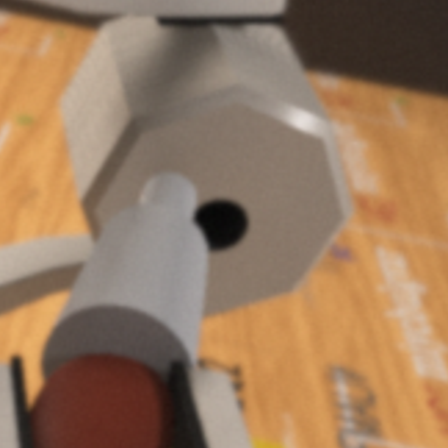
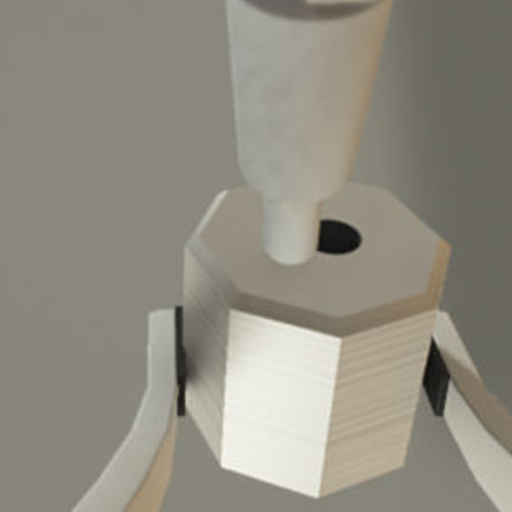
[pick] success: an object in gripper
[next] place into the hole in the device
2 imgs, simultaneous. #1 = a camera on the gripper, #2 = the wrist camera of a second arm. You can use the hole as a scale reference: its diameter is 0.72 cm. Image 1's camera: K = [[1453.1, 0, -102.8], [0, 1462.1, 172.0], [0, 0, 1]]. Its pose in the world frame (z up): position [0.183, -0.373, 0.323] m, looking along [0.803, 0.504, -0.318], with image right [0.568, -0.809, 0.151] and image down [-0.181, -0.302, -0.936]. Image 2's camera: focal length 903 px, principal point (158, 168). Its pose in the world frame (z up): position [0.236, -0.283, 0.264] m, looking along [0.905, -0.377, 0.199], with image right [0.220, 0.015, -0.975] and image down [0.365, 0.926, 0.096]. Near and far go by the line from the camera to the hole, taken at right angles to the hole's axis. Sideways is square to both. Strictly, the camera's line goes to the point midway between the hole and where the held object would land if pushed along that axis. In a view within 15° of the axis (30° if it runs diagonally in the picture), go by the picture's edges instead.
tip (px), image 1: (170, 196)
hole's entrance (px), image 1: (217, 225)
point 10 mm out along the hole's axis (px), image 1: (233, 271)
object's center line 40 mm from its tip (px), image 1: (115, 376)
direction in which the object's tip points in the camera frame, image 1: [0.29, -0.41, 0.87]
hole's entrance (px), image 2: (331, 236)
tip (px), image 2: (289, 243)
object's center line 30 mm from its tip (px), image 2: (304, 49)
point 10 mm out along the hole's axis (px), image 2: (340, 169)
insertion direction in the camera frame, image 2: [0.00, 0.85, 0.53]
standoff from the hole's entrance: 0.45 cm
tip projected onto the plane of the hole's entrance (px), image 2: (286, 273)
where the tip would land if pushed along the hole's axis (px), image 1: (164, 176)

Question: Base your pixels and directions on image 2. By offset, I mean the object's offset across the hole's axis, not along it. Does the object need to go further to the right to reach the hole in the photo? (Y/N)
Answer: Y

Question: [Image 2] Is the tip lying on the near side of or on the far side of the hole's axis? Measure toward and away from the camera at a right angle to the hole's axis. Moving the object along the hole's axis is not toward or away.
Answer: near side

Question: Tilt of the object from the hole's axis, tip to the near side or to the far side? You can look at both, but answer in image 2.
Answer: far side

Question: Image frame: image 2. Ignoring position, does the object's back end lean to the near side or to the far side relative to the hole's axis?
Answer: near side

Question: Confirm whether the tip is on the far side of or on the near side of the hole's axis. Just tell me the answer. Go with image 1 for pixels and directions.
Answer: near side

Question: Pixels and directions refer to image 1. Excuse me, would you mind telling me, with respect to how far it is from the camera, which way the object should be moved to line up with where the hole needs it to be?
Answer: Farther from the camera
